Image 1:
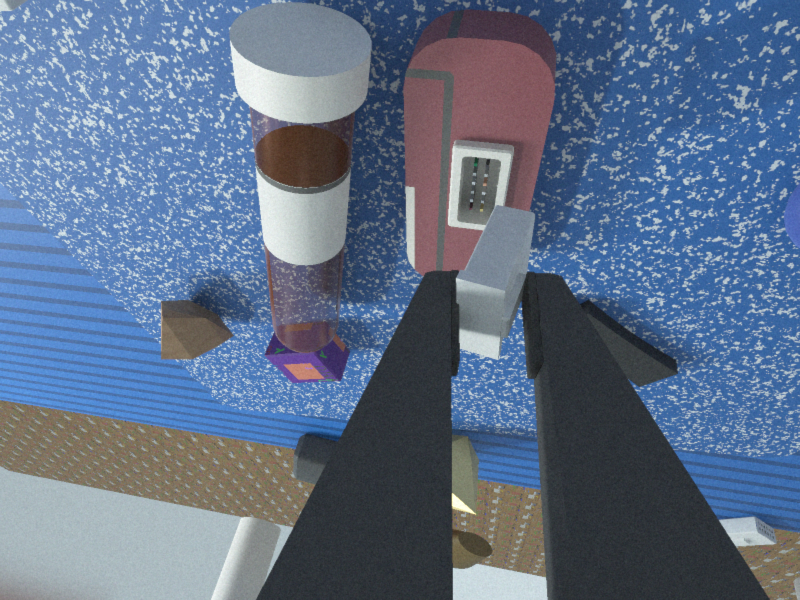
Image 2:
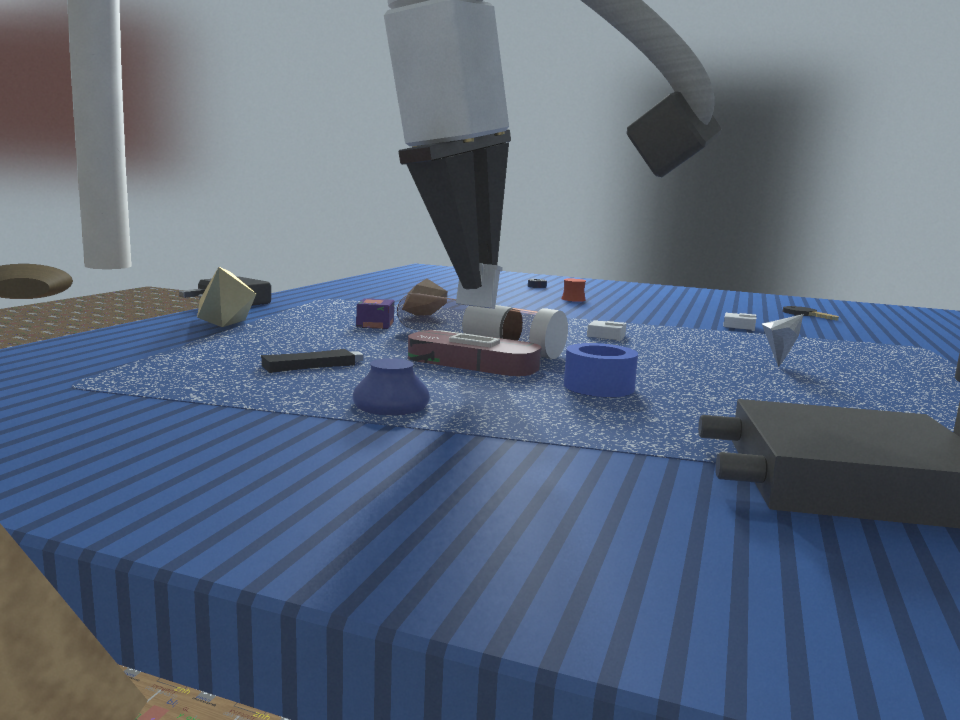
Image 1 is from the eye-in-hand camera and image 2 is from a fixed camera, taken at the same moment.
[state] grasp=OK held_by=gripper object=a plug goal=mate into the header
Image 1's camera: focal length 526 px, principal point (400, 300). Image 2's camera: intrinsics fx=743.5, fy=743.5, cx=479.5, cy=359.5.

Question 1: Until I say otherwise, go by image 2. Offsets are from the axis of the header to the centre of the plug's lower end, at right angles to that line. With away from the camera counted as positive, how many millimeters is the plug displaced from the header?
-8.8 mm

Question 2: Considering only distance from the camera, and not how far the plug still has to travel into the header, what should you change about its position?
Move it farther from the camera

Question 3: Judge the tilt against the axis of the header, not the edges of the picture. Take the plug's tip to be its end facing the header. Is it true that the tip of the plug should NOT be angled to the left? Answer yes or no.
yes

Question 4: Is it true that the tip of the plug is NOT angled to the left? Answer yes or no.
no

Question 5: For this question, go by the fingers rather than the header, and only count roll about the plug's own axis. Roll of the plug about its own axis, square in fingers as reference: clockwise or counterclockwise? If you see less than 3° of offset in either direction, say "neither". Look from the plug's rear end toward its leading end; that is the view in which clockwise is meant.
Counterclockwise

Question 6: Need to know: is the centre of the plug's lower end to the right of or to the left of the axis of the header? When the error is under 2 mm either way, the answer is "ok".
ok

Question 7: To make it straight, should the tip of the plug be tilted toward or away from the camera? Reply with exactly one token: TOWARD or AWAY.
AWAY

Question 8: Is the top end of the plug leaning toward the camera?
No

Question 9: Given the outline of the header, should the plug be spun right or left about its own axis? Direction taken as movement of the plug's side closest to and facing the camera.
Left
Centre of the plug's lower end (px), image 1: (511, 243)
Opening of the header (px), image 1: (477, 192)
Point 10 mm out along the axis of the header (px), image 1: (472, 224)
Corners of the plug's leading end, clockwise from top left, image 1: (495, 203), (536, 211), (526, 279), (490, 270)
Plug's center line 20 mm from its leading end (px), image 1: (478, 320)
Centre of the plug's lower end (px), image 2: (475, 306)
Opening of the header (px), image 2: (474, 337)
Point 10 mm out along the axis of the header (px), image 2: (475, 318)
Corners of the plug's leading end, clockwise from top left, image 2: (455, 303), (490, 308), (495, 309), (460, 304)
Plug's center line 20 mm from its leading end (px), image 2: (480, 264)
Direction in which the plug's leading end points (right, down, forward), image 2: [-0.13, 0.99, 0.05]
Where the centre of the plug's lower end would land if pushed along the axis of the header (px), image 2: (473, 341)
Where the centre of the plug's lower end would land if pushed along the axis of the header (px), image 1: (517, 185)
